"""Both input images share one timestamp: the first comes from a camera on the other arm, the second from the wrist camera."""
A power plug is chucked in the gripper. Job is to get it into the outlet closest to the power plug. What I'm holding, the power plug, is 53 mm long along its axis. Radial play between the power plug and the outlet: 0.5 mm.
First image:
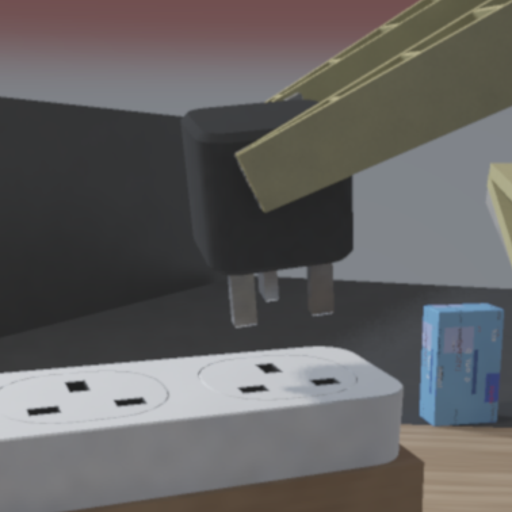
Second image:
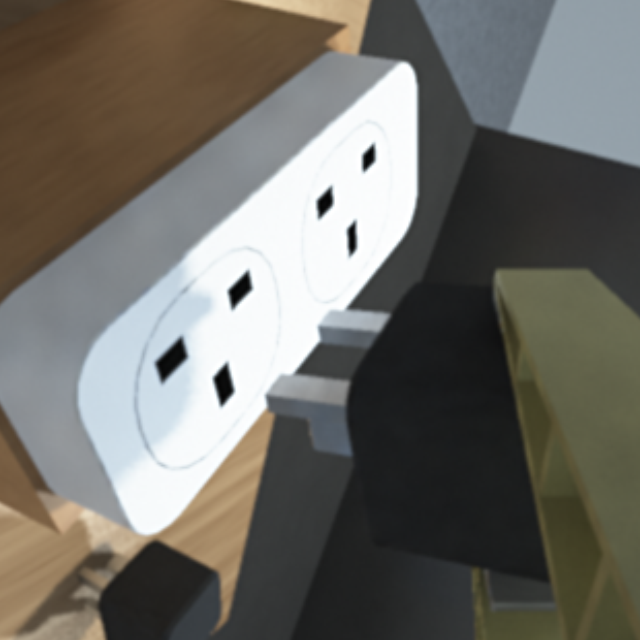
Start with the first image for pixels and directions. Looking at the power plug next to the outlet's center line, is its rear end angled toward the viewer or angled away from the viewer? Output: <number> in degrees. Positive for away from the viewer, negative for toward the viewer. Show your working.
If it were straight, the power plug would be seen about 77° from end-on
It's seen about 67° from end-on
Its rear end leans 77 - 67 = 10° toward the viewer, so its leading end points away from the viewer
Answer: -10
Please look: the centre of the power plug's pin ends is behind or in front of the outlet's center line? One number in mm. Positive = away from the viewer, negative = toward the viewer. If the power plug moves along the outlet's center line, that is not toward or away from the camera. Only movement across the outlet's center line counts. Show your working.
The first image: leading end at (275, 305), outlet at (277, 375)
The second image: leading end at (307, 397), outlet at (217, 358)
Let g be the gap along the axis, d the offset away from the first image's camera, and s the offset to the right in the first image
s ≈ -1.2 mm
In the first image it looks 20.0 mm out along the axis: 0.95 g + 0.31 d = 20.0
In the second image it looks 1.3 mm across the axis (down is positive): 0.86 d + 0.51 s = 1.3
Solving: g = 20.3 mm, d = 2.2 mm
Answer: 2.2
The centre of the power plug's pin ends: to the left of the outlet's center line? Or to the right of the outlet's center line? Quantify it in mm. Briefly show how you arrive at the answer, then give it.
Leading end at (275, 305), outlet at (277, 375)
Gap along the axis ≈ 20.3 mm
Pushed straight in, it lands at (273, 373)
Its miss has a component of 4.1 px to the left
Scale that way ≈ 3.39 px/mm
Offset = 4.1 / 3.39 = 1.2 mm
Answer: 1.2 mm left
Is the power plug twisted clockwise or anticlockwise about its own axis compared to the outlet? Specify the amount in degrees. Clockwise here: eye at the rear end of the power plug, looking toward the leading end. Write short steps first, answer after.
Across its leading end, its midline runs from (226, 312) to (322, 298)
Matched to the outlet, that would run from (228, 315) to (320, 296)
So it's rolled about 7° clockwise
Answer: 7° clockwise
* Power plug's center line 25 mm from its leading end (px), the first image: (269, 220)
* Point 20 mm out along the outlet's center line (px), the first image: (279, 308)
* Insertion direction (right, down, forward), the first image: [-0.03, 0.94, 0.35]
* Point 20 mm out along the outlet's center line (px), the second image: (303, 389)
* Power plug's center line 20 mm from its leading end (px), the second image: (406, 411)
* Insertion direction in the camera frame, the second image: [-0.88, -0.29, 0.37]
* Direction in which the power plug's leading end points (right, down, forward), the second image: [-0.92, -0.11, 0.37]
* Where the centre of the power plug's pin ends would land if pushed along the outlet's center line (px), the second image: (220, 366)
